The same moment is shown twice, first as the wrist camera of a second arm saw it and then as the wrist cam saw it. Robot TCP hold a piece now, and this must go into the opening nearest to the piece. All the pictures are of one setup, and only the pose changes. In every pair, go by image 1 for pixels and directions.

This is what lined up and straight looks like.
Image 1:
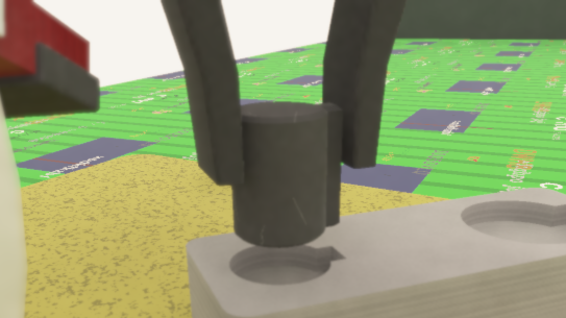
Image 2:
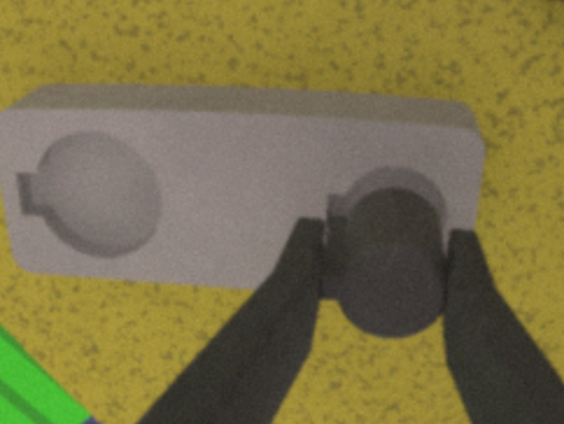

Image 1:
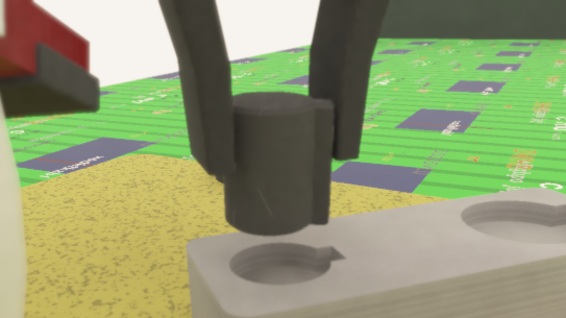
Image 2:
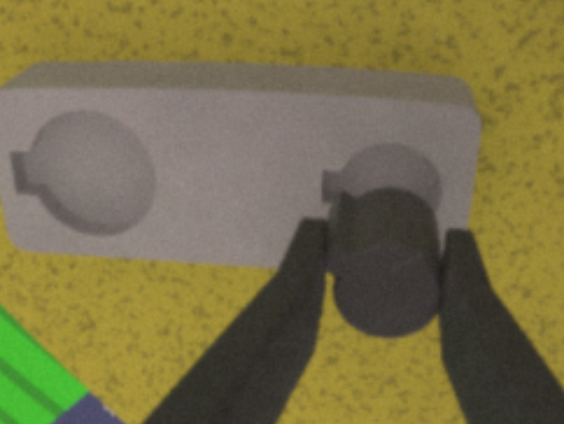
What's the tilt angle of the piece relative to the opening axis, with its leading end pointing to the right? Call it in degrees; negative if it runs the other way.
-1
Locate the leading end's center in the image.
[269, 219]
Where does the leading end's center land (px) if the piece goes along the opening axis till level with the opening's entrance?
[270, 255]

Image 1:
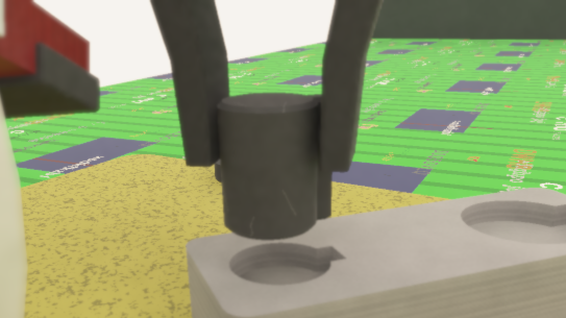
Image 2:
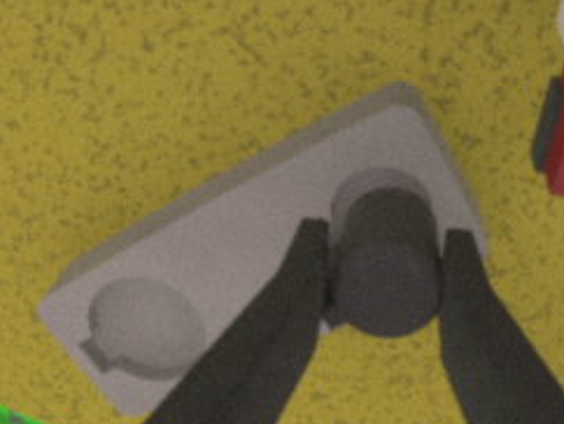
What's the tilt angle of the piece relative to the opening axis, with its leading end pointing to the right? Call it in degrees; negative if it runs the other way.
0
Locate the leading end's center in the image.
[270, 224]
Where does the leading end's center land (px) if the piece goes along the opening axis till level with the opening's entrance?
[271, 263]

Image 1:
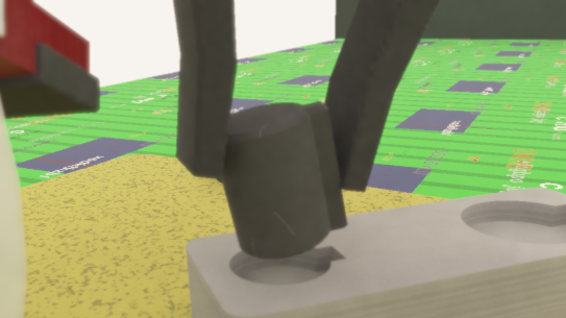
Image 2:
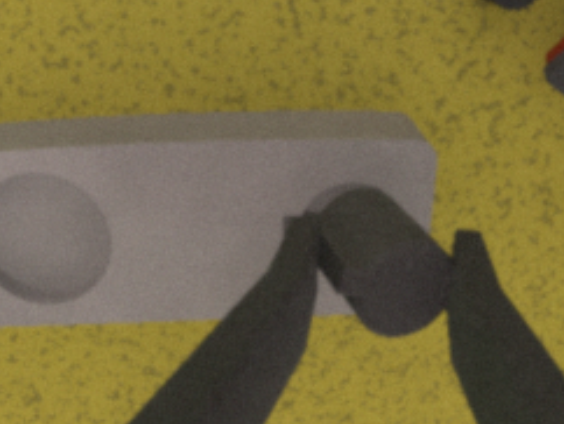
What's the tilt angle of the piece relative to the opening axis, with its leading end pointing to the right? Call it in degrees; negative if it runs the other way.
11
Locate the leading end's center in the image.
[285, 237]
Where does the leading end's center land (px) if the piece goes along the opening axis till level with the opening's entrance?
[285, 268]

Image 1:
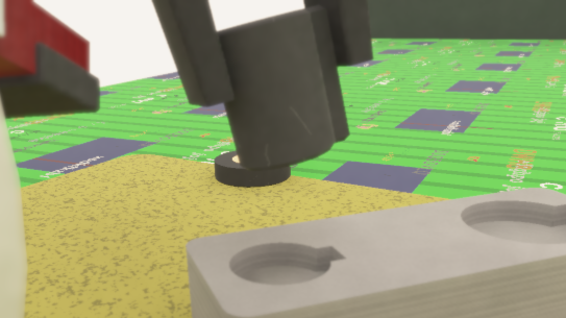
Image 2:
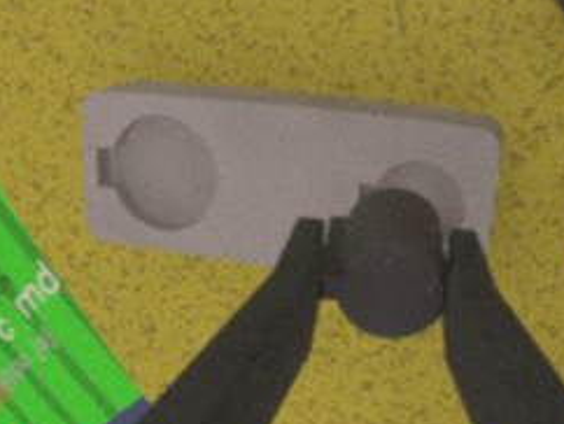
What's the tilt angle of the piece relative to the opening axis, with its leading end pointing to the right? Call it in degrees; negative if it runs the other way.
12
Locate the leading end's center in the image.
[288, 156]
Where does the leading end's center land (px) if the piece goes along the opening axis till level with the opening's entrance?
[289, 264]

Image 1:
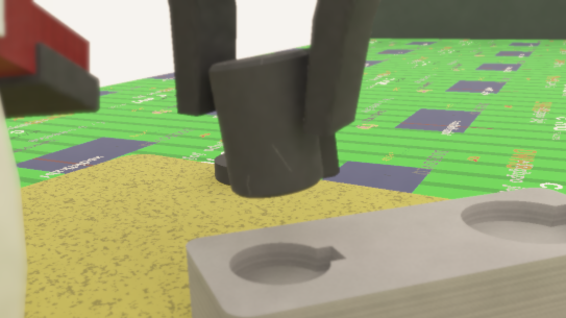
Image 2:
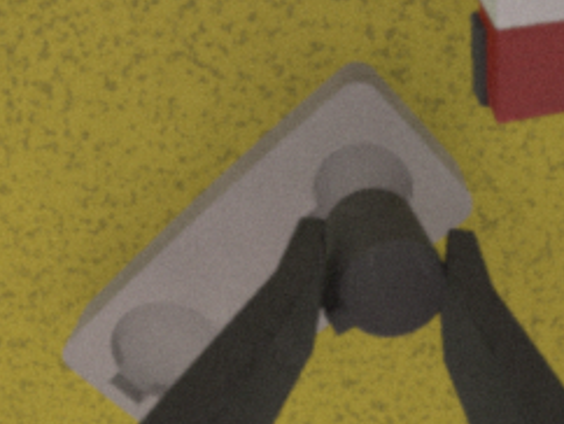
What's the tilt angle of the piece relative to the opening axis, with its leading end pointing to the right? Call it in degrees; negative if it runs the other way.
8
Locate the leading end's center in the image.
[277, 185]
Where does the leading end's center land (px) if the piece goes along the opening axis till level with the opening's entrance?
[279, 258]
